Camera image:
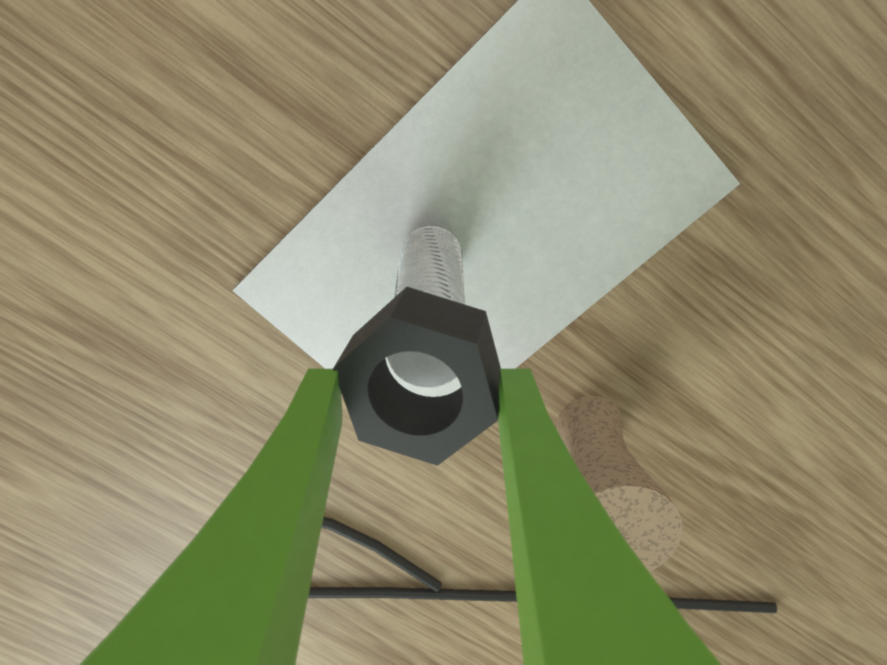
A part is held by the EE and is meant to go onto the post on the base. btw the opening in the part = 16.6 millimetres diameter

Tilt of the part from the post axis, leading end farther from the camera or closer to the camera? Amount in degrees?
0°
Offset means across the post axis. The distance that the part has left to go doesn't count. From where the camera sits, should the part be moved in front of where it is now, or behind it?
behind
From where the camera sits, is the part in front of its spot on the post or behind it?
in front
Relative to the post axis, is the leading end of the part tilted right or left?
Right
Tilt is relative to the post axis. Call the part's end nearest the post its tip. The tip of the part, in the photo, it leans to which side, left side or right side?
right
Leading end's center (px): (428, 357)
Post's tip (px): (427, 354)
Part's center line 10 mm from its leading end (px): (418, 384)
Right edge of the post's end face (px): (465, 355)
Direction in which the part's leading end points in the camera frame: [0.16, -0.43, 0.89]
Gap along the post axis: 0.3 cm
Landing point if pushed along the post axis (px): (429, 349)
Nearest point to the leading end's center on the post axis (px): (426, 363)
